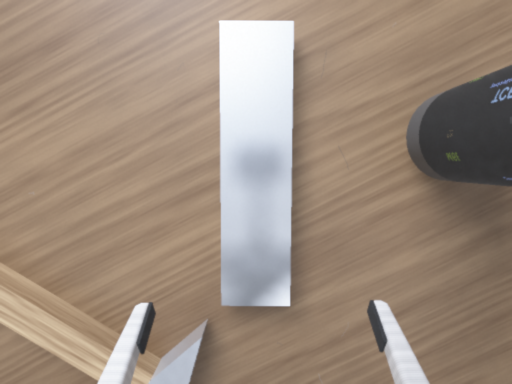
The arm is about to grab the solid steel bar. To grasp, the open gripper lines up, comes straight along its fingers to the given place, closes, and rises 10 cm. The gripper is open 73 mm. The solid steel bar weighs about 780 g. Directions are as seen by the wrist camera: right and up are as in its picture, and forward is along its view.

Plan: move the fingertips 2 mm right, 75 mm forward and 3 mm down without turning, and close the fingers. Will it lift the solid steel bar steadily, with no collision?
No.

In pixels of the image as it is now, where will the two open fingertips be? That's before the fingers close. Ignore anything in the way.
(197, 266) and (325, 264)

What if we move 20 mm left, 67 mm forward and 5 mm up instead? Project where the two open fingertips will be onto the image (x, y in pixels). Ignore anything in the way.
(156, 254) and (290, 253)

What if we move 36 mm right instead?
(258, 307) and (472, 305)

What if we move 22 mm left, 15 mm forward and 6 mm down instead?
(109, 309) and (297, 307)

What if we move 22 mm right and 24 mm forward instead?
(224, 286) and (399, 285)

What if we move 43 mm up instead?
(154, 182) and (368, 179)

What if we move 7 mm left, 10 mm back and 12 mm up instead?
(120, 281) and (356, 278)
